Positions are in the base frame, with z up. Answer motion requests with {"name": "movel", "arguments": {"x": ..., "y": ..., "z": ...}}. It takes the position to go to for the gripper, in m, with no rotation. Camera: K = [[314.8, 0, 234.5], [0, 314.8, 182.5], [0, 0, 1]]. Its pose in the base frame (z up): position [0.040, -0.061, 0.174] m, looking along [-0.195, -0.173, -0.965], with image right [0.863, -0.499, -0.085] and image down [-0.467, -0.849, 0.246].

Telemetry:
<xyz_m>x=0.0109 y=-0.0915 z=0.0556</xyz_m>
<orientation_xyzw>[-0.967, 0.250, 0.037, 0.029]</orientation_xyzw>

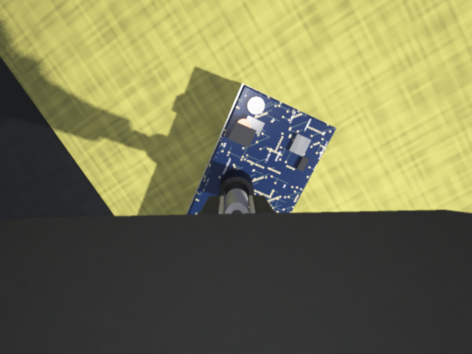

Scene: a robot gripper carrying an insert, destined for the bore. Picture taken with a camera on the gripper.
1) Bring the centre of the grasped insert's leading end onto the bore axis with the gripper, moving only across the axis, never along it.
{"name": "movel", "arguments": {"x": 0.0107, "y": -0.0919, "z": 0.0556}}
